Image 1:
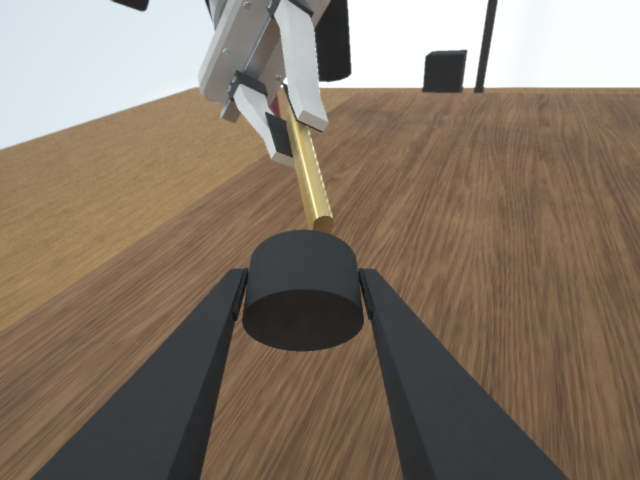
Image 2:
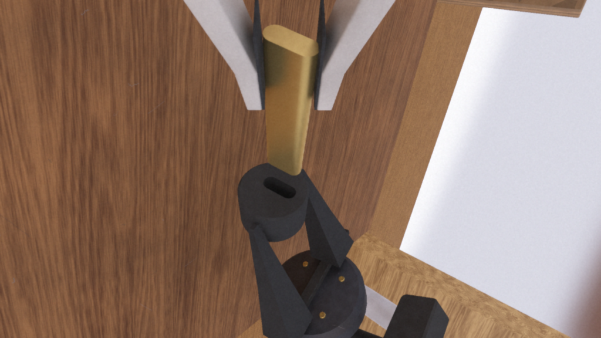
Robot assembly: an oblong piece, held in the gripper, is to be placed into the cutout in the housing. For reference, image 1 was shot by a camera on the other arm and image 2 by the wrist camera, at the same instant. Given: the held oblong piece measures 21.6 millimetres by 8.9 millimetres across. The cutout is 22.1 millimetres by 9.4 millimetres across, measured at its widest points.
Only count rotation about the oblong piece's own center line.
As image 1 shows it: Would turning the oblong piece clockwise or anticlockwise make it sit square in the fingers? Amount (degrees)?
30° clockwise

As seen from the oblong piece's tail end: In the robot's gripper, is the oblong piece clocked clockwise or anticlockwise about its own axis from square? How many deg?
30° clockwise

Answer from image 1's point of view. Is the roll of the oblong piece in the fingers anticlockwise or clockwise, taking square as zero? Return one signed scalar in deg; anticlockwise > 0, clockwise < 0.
+30

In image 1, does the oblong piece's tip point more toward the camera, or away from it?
Toward
